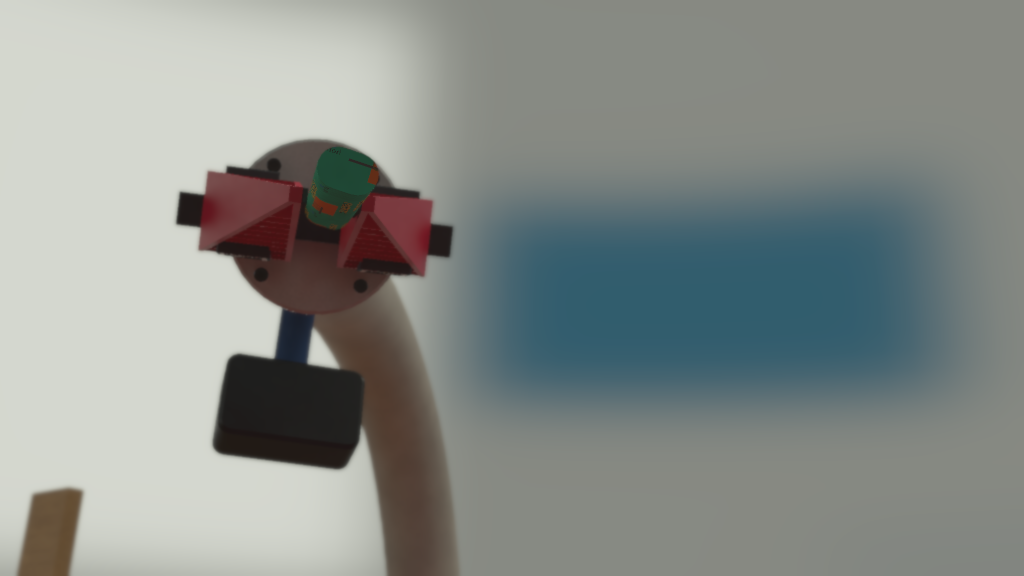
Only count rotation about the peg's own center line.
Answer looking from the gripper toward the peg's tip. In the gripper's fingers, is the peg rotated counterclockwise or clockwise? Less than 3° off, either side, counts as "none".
counterclockwise

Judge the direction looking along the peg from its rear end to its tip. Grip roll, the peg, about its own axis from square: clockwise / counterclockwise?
counterclockwise

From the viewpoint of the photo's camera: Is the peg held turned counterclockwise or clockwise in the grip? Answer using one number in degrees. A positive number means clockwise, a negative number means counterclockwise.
+11

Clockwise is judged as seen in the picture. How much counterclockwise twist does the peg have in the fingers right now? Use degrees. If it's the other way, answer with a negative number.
-11
